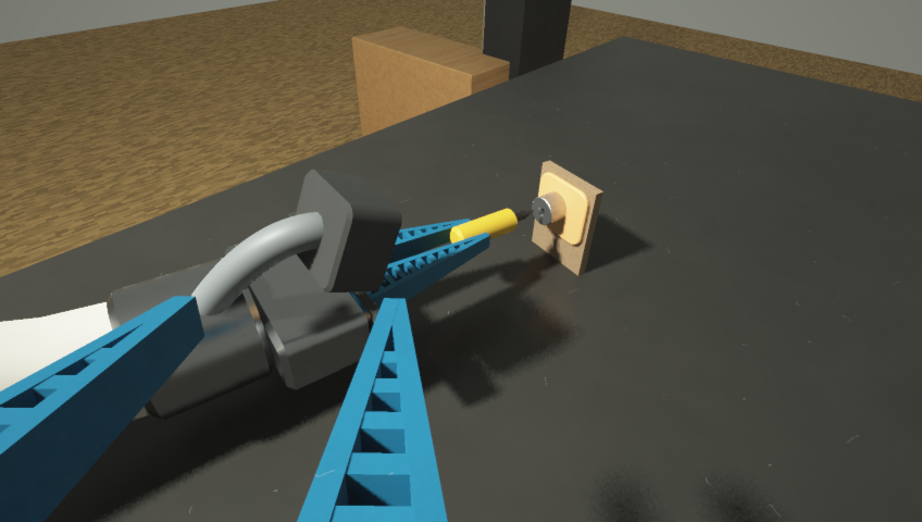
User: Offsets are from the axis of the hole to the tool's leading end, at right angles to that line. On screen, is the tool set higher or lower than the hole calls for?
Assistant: higher

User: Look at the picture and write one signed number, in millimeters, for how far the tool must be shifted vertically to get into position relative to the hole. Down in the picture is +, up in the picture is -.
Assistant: +2 mm

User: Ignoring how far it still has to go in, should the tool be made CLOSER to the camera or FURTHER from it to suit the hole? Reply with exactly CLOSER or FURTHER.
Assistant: FURTHER

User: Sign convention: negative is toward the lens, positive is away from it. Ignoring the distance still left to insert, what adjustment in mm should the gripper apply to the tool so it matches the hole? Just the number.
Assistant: 2

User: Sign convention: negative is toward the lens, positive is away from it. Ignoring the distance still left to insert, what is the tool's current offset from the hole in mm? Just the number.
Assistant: -2
